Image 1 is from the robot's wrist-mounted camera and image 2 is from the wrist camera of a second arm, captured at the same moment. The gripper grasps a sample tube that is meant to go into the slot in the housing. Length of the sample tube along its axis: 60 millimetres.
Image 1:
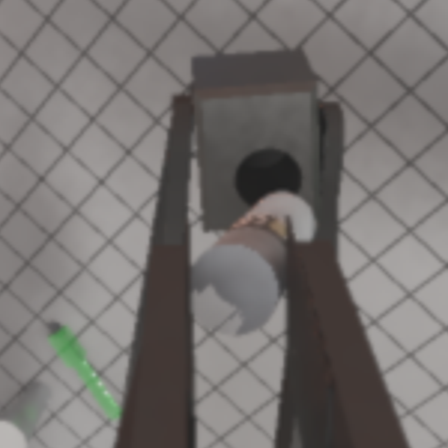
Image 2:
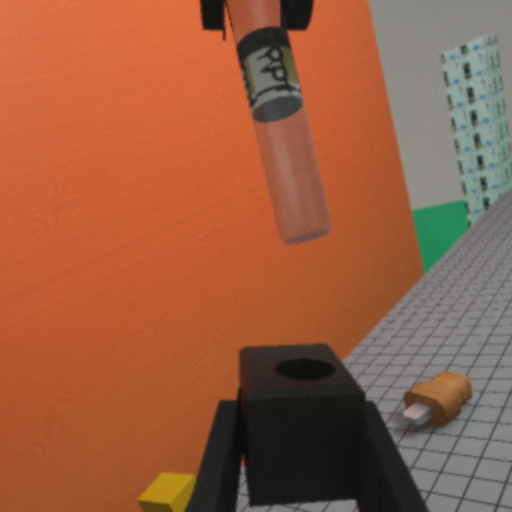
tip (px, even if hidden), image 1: [283, 223]
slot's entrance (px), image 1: [268, 179]
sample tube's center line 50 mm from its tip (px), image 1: [243, 275]
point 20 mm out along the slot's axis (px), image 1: [276, 216]
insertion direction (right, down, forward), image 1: [0.02, -0.37, 0.93]
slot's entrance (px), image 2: [305, 368]
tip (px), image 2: [306, 237]
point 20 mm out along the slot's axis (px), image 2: [307, 289]
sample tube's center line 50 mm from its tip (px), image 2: [257, 22]
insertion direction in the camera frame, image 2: [0.01, 0.94, 0.34]
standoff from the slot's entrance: 31.6 mm
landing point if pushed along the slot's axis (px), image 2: [304, 363]
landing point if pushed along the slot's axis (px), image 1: [269, 164]
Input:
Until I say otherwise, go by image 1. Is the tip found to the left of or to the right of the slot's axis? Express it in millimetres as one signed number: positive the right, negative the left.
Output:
1.0
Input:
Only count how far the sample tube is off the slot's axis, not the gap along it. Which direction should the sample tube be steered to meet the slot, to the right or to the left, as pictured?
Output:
It should be steered to the left.
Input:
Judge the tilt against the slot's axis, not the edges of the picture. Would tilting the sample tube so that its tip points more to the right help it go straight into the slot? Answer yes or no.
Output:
no
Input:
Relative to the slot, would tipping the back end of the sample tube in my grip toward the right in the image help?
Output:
Yes
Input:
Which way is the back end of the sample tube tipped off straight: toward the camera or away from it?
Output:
The back end is tipped toward the camera.
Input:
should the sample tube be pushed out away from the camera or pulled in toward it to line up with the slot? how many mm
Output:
pushed out away from the camera, 3.5 mm
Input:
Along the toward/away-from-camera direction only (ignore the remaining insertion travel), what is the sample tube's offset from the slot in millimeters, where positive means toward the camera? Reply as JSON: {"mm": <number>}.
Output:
{"mm": 3.5}
